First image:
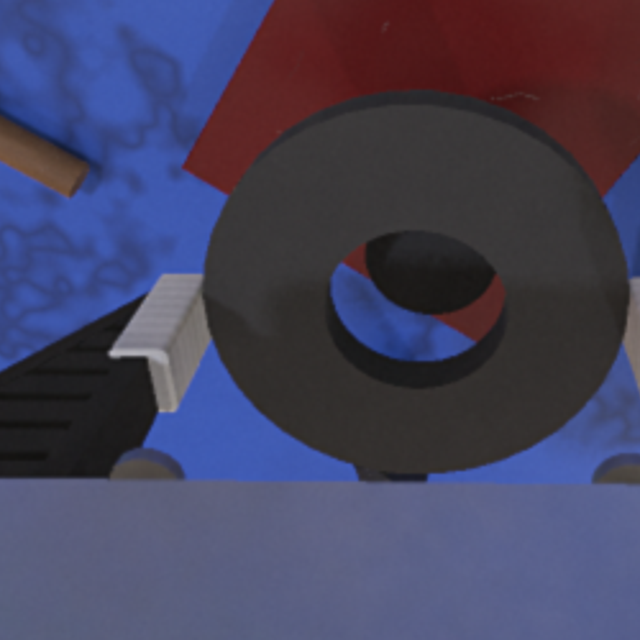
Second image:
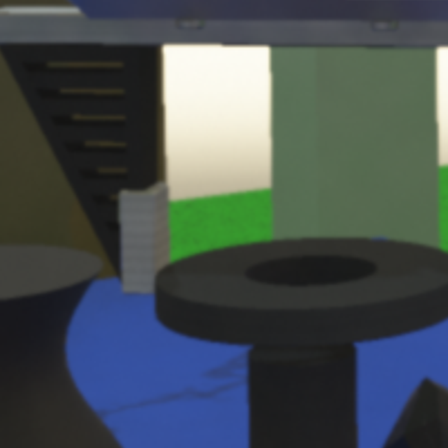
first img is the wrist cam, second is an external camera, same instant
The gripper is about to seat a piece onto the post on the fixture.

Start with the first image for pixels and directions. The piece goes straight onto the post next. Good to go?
Not yet. Shift the piece 1.6 mm right. Then guide it straight on.
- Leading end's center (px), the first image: [418, 289]
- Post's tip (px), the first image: [431, 257]
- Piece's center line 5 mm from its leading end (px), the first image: [416, 307]
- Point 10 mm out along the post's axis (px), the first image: [430, 291]
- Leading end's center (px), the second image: [311, 305]
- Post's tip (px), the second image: [302, 350]
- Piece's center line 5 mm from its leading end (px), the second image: [311, 278]
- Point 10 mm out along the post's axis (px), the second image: [301, 296]
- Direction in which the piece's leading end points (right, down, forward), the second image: [0.00, 1.00, 0.08]
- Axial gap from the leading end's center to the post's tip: 8.1 mm
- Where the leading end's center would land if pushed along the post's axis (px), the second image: [312, 349]
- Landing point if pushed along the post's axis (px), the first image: [420, 262]
